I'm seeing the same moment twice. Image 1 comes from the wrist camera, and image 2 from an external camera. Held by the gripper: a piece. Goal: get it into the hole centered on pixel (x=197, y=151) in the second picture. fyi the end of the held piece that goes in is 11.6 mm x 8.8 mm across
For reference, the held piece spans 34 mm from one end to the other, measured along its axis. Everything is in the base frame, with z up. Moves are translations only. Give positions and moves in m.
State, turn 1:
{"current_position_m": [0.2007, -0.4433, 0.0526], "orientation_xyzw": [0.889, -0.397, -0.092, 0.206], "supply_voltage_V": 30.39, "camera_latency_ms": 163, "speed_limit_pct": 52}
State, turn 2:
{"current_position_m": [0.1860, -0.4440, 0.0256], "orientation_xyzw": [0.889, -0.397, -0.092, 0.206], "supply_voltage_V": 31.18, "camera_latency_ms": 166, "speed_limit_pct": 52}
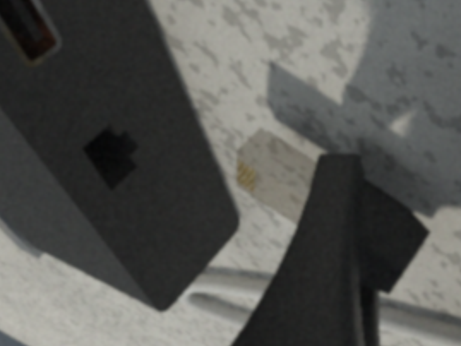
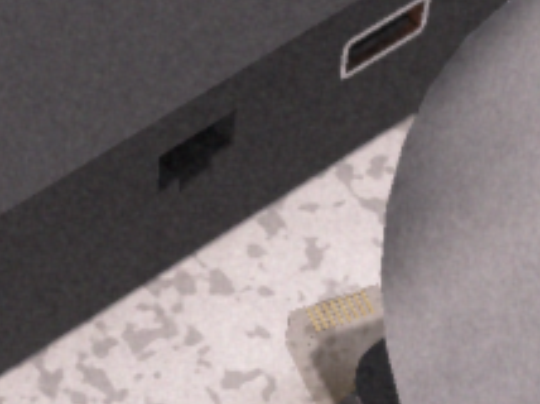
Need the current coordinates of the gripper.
[0.1860, -0.4440, 0.0256]

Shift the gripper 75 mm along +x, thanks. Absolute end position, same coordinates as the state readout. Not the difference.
[0.2610, -0.4440, 0.0256]

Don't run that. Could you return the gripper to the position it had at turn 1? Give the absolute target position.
[0.2007, -0.4433, 0.0526]
